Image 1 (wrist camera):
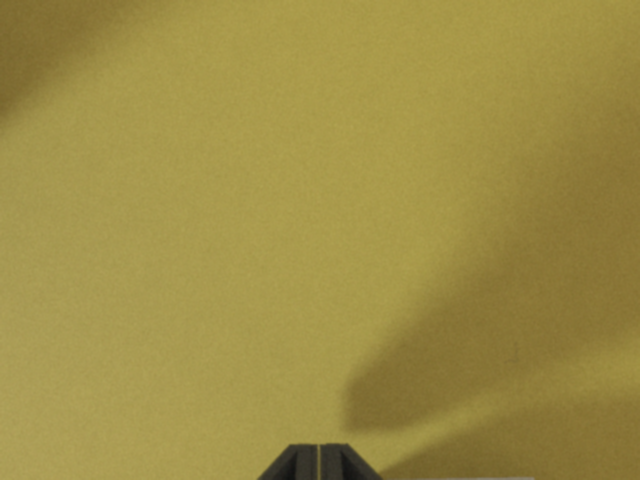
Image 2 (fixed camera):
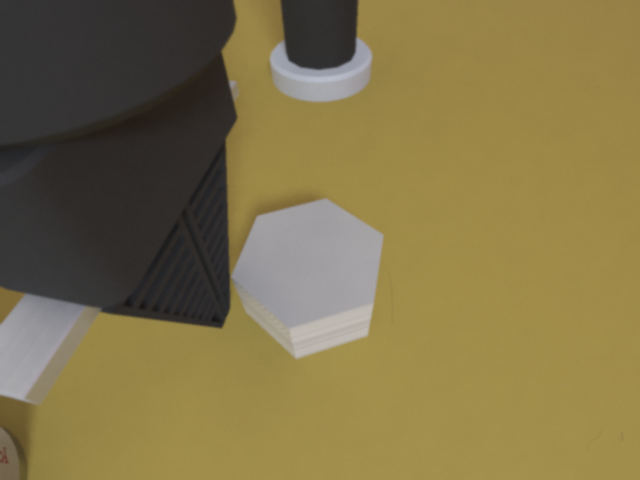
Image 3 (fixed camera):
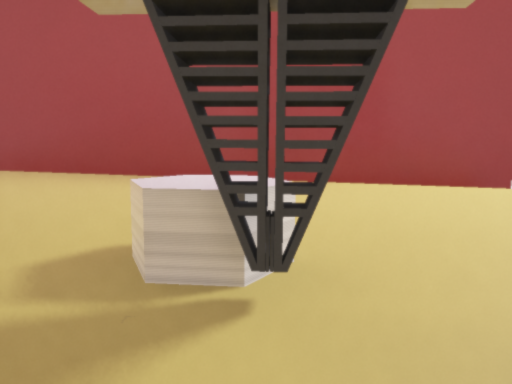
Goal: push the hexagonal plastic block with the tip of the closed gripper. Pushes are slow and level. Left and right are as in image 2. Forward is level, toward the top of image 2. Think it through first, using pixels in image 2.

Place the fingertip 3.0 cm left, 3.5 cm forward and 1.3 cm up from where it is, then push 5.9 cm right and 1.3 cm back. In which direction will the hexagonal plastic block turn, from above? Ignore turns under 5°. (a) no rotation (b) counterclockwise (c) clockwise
Center of mass: [311, 275]
Path: [164, 242] to [275, 261]
The line of the push goes through the center of mass.
That leaves almost no lever to turn it.
Answer: a
